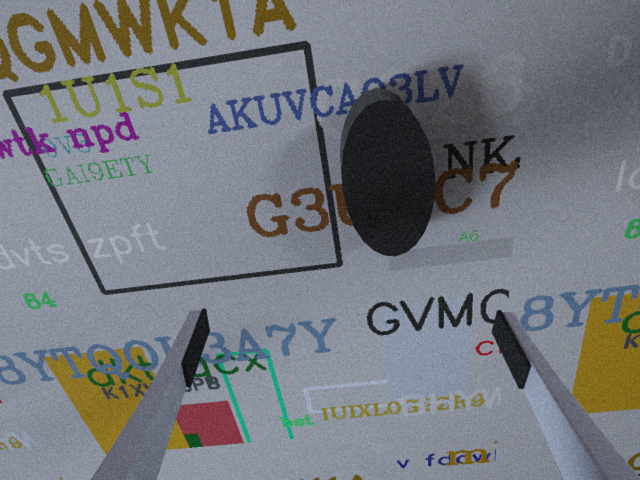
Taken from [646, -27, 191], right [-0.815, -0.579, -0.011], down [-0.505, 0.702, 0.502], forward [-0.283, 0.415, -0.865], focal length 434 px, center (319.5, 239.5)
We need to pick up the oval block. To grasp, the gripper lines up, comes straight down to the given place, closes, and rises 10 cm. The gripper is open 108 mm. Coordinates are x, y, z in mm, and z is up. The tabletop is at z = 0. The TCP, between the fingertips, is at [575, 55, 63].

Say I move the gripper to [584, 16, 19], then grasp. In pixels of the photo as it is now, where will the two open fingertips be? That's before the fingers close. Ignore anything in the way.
[259, 183] and [514, 184]

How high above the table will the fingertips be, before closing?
19 mm

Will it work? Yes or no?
Yes

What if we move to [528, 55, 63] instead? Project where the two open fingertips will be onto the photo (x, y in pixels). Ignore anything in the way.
[311, 371] and [575, 373]

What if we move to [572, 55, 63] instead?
[216, 323] and [499, 324]
